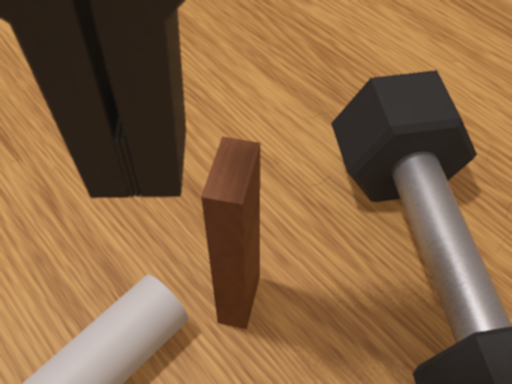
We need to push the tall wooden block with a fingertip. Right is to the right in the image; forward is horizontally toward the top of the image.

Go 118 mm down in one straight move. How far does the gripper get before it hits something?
All the way
